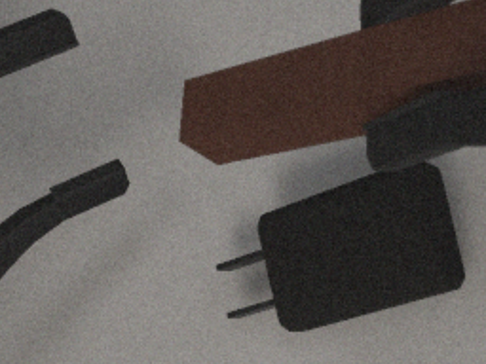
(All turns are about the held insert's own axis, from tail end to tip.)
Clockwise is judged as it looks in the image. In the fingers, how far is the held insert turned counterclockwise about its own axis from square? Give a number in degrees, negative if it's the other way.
-14
